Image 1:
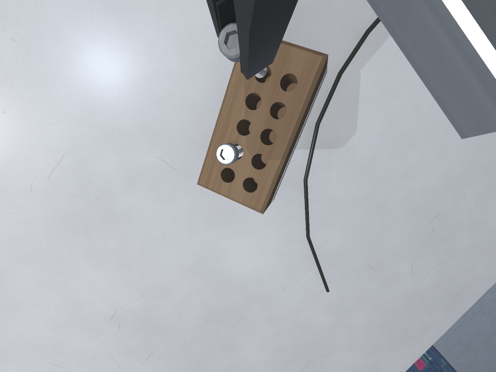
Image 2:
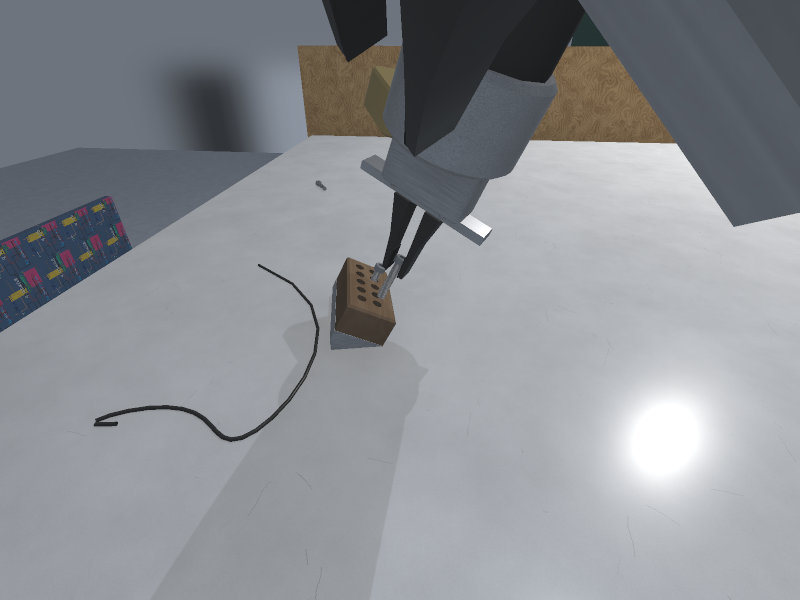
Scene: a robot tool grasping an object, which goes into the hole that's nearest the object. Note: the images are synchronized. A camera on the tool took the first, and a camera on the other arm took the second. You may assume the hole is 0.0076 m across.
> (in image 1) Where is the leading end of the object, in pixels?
(260, 70)

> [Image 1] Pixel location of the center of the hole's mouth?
(262, 73)

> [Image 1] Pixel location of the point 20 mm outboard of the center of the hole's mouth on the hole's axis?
(251, 61)

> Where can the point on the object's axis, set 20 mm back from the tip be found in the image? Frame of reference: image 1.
(247, 56)

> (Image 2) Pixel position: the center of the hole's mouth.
(377, 303)

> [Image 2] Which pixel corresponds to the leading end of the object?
(380, 296)

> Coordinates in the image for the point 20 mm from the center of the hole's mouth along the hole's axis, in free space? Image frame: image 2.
(389, 282)

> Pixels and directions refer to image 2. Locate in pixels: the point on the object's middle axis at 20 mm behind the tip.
(392, 275)

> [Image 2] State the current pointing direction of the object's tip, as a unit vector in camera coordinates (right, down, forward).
[-0.45, 0.77, 0.44]

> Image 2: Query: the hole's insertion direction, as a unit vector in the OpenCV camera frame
[-0.46, 0.78, 0.43]

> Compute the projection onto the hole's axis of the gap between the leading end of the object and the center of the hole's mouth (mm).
6.3

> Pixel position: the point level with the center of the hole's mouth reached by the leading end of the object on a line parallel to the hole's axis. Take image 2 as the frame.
(376, 303)

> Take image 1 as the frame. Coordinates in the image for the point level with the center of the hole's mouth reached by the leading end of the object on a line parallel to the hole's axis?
(263, 74)
